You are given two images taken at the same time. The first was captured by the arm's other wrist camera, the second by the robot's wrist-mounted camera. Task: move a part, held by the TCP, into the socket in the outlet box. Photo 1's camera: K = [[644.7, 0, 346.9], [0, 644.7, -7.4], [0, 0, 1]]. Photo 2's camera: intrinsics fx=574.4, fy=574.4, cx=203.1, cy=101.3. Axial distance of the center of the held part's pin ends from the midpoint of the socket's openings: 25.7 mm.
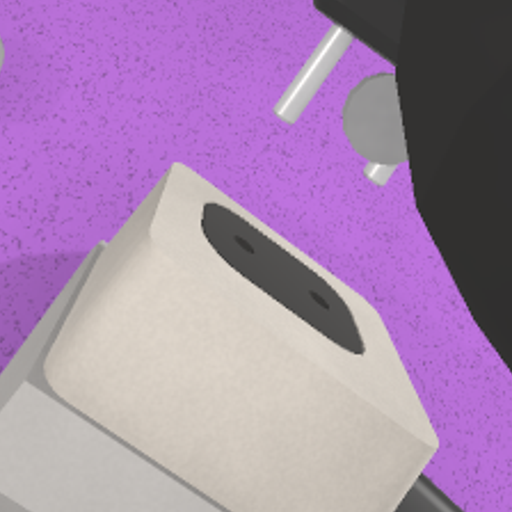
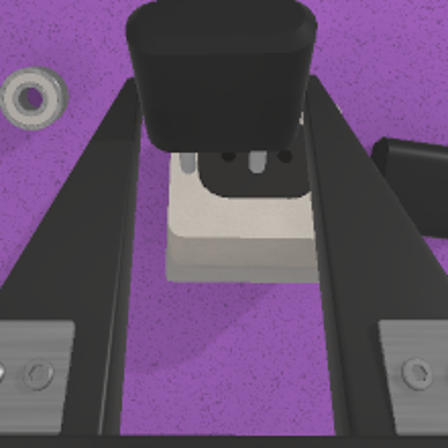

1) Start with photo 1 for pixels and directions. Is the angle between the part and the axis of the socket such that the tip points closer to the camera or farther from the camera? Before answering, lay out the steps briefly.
If it were straight, the part would be seen about 85° from end-on
It's seen about 83° from end-on
Its rear end leans 85 - 83 = 2° closer to the camera, so its tip points farther from the camera
Answer: farther
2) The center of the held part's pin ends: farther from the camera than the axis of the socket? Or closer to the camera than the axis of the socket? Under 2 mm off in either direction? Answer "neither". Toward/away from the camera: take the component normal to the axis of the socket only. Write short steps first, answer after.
Photo 1: tip at (327, 149), socket at (282, 272)
Photo 2: tip at (222, 167), socket at (256, 155)
Let g be the gap along the axis, d the offset away from photo 1's camera, and s the offset to the right in photo 1
s ≈ -7.0 mm
In photo 1 it looks 19.3 mm out along the axis: 0.97 g + 0.25 d + 0.01 s = 19.3
In photo 2 it looks -5.1 mm out along the axis: 0.52 g + 0.85 d - 0.06 s = -5.1
Solving: g = 25.7 mm, d = -22.2 mm
Answer: closer
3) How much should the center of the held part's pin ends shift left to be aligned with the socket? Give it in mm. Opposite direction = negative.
-7.0
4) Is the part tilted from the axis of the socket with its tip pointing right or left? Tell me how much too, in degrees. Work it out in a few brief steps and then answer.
Tip at (327, 149)
20 mm back along its center line: (394, 53)
If it were straight, that would be at (398, 56)
The difference has a component of 5.8 px left
At about 5.81 px/mm, that's 5.8 / 5.81 = 1.0 mm
Its rear end leans asin(1.0 / 20) = 3° that way, so its tip points right
Answer: right, 3 degrees
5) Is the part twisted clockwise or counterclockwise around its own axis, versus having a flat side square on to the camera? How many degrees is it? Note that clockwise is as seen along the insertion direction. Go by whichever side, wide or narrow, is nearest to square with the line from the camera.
counterclockwise, 14 degrees
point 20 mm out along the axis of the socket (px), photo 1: (344, 189)
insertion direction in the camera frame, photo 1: [-0.62, 0.78, -0.12]
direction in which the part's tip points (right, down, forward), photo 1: [-0.58, 0.81, -0.10]
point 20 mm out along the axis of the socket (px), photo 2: (263, 122)
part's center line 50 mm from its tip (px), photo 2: (221, 52)
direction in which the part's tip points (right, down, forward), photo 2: [0.03, 0.57, 0.82]
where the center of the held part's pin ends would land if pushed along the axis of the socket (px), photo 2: (218, 207)
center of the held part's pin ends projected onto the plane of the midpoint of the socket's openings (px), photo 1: (230, 275)
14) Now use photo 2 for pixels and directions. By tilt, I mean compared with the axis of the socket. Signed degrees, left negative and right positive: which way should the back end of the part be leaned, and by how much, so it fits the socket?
+3°
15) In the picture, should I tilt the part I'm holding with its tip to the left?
Yes
